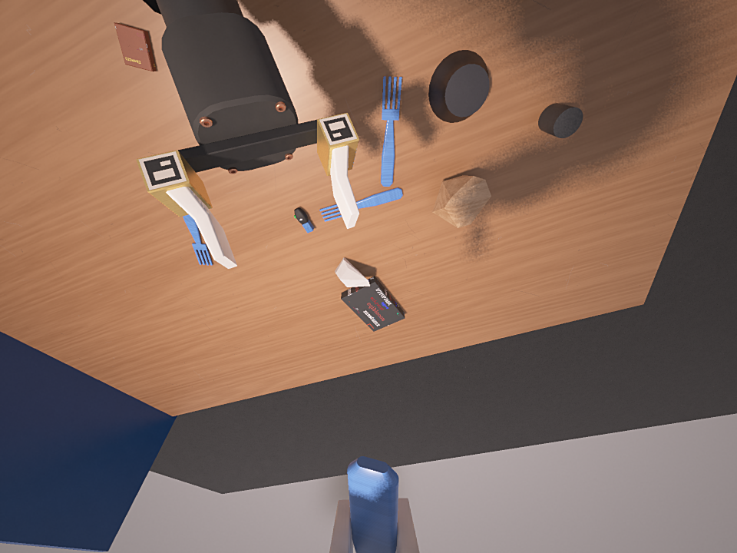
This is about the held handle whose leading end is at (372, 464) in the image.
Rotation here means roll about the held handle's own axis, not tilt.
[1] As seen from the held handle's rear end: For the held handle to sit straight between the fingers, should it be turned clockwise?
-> yes
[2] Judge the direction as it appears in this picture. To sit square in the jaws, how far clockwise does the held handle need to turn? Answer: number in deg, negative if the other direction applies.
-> -17
